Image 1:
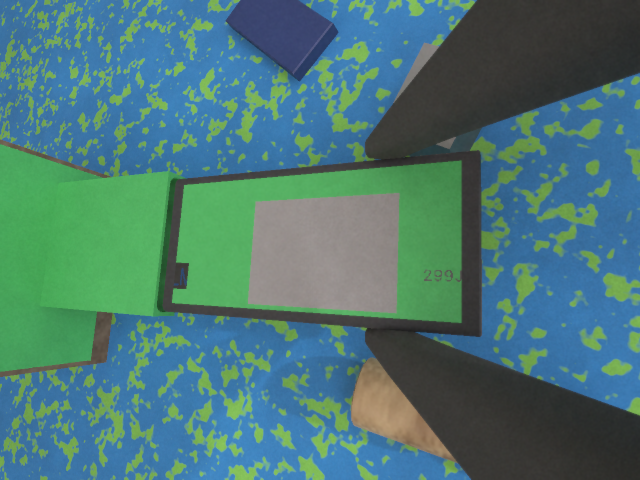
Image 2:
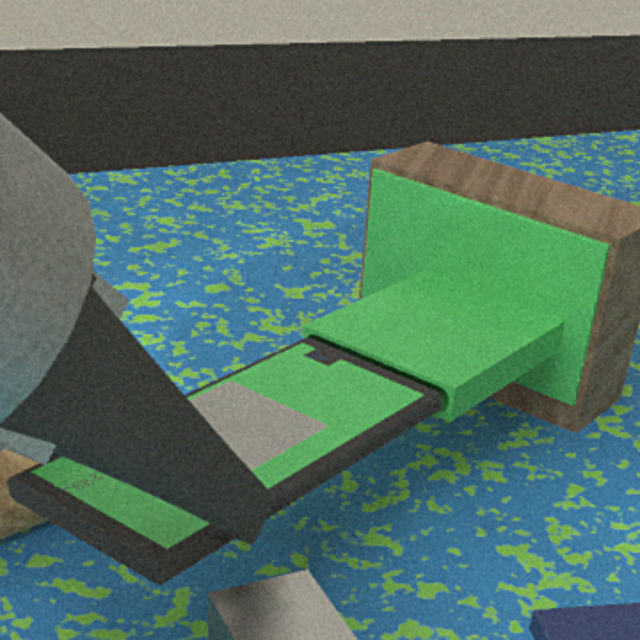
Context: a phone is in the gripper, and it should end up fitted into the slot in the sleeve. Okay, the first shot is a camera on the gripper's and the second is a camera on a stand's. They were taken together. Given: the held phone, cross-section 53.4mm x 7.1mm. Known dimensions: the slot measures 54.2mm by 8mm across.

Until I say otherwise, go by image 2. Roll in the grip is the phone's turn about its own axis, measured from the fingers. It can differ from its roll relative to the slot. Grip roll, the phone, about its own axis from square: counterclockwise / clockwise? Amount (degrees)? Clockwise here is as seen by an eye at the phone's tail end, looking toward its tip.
9 degrees clockwise
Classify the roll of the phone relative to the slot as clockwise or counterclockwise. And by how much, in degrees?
0 degrees
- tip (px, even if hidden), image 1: [175, 244]
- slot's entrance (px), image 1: [171, 243]
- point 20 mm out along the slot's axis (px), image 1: [211, 243]
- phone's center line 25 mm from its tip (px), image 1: [225, 243]
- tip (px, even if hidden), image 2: [370, 373]
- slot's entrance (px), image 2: [374, 372]
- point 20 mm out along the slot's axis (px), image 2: [334, 394]
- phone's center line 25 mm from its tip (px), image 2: [319, 401]
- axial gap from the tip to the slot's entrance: 2.1 mm
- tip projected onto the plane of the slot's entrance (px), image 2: [374, 371]
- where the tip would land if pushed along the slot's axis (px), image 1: [171, 244]
